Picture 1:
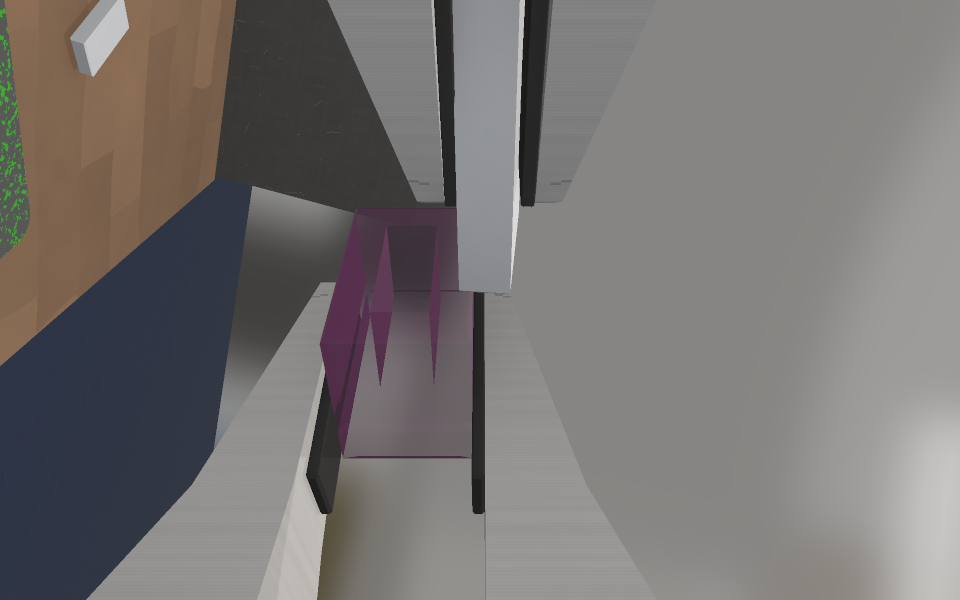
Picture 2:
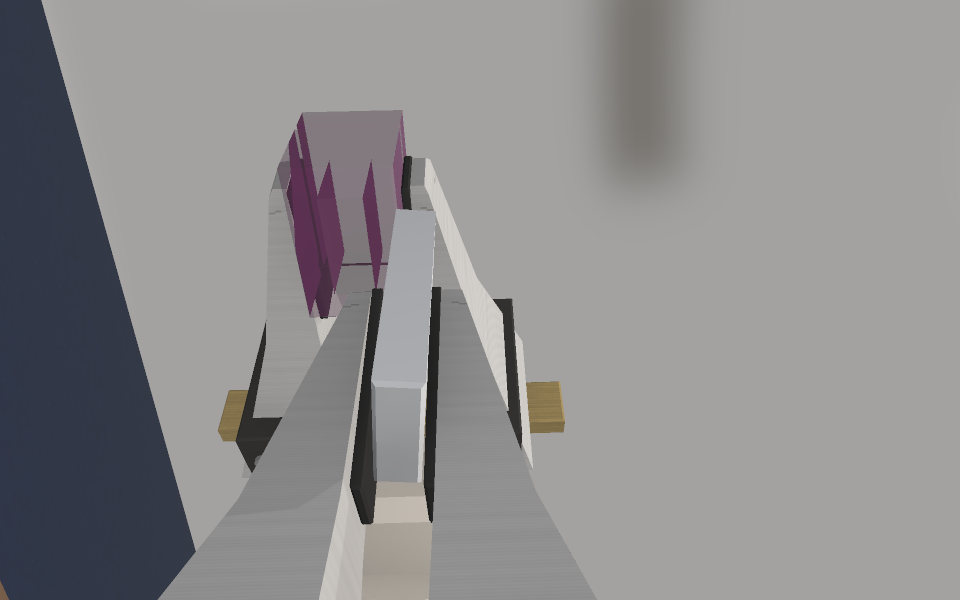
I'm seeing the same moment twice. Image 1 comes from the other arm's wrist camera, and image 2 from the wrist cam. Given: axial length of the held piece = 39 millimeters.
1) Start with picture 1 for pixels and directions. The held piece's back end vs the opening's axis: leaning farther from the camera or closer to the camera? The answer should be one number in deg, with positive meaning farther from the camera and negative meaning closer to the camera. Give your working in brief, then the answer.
If it were straight, the held piece would be seen about 55° from end-on
It's seen about 55° from end-on
Its back end leans 55 - 55 = 0°
Final answer: 0
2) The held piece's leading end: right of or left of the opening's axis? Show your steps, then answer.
Tip at (491, 252), opening at (406, 265)
Gap along the axis ≈ 2.4 mm
Pushed straight in, it lands at (490, 266)
Its miss has a component of 84.7 px right
Scale that way ≈ 7.37 px/mm
Offset = 84.7 / 7.37 = 11.5 mm
Final answer: Right
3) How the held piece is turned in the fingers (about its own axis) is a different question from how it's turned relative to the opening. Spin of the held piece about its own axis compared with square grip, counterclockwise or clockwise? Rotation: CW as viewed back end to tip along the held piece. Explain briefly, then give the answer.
Across its tip, its midline runs from (471, 250) to (510, 253)
Square in the fingers, that would run from (471, 252) to (510, 252)
So it's rolled about 6° clockwise
Final answer: Clockwise
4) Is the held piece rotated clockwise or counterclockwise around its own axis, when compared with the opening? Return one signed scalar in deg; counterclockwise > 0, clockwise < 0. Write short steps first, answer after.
Across its tip, its midline runs from (471, 250) to (510, 253)
Matched to the opening, that would run from (471, 252) to (510, 252)
So it's rolled about 6° clockwise
Final answer: -6
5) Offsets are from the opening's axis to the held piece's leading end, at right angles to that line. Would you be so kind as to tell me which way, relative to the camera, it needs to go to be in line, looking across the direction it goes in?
Away from the camera
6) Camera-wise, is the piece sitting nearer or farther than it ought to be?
nearer
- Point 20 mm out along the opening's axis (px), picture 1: (394, 128)
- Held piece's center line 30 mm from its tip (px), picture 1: (493, 20)
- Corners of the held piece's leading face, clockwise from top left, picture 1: (478, 216), (514, 217), (506, 294), (463, 291)
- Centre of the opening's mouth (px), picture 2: (347, 248)
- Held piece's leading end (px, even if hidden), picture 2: (414, 256)
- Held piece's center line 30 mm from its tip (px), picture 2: (402, 384)
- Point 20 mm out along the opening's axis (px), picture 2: (330, 324)
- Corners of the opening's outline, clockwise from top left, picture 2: (316, 198), (362, 197), (375, 293), (334, 294)
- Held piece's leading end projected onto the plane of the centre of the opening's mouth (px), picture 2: (415, 248)
